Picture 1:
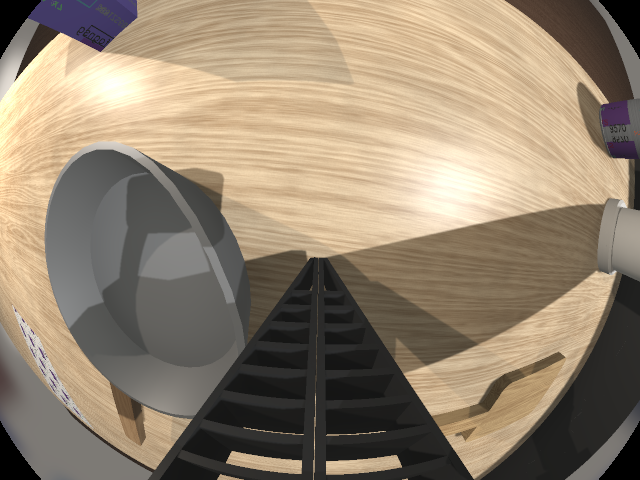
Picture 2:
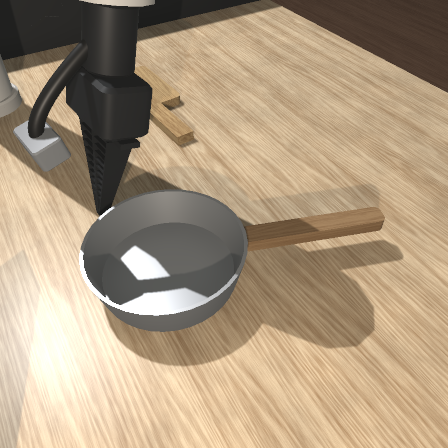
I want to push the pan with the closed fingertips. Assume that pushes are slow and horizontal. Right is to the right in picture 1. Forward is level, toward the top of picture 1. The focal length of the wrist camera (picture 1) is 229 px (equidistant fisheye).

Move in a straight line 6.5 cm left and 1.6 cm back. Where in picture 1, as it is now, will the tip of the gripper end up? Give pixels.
(193, 293)

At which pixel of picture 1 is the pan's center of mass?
(136, 302)

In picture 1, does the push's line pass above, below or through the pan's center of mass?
Through it

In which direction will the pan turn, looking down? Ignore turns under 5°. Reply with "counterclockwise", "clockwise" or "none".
none
